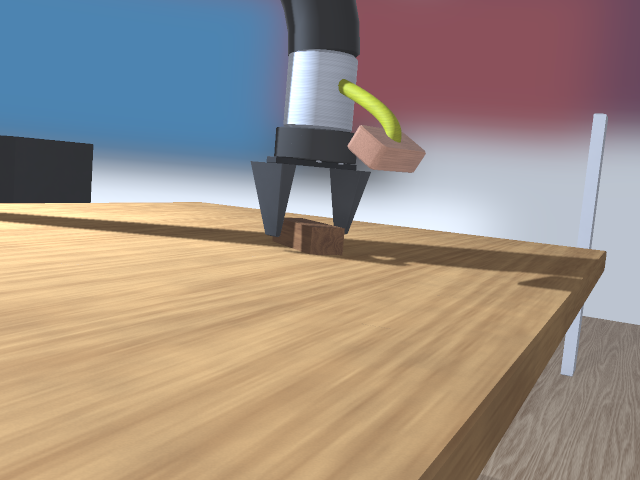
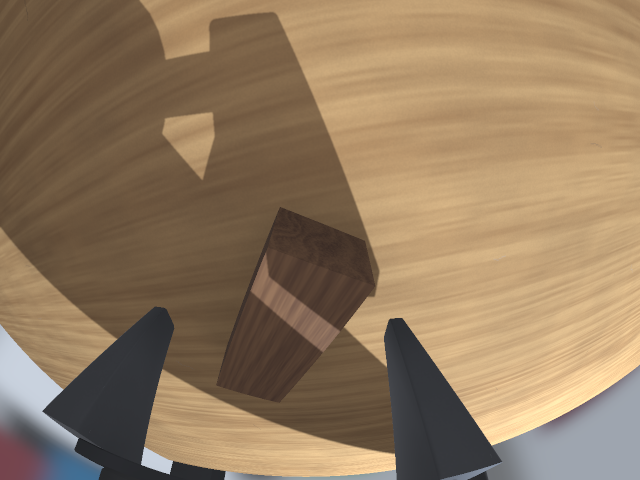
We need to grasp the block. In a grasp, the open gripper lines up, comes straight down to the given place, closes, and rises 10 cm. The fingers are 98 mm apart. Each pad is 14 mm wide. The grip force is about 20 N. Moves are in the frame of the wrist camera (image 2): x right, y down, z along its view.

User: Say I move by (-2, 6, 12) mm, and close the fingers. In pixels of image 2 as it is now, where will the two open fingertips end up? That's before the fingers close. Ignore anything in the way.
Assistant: (179, 321) and (375, 331)

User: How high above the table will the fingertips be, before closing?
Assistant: 6 mm

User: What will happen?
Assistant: It's held firmly, and lifts cleanly.
